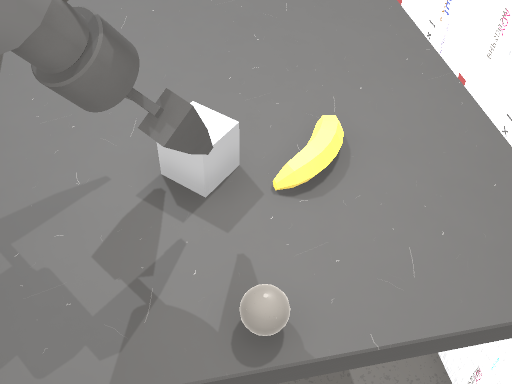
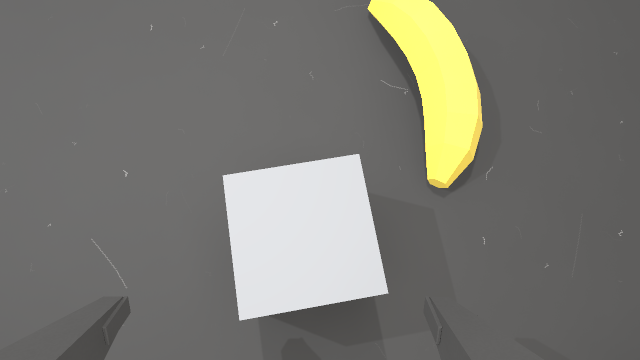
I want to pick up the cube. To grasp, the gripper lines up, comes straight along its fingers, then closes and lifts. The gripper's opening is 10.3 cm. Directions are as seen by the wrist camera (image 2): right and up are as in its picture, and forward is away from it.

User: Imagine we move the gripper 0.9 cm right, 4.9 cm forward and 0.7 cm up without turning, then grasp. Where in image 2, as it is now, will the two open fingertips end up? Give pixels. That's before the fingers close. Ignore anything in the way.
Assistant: (198, 257) and (415, 258)

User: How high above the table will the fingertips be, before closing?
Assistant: 3.1 cm

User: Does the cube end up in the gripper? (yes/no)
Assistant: yes

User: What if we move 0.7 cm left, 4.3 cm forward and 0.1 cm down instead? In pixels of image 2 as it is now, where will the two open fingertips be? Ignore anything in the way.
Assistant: (159, 277) and (385, 278)

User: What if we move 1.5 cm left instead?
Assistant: (86, 303) and (381, 304)

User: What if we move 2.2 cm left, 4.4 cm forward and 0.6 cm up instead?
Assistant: (128, 260) and (352, 261)

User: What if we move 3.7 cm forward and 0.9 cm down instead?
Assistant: (169, 299) and (402, 299)
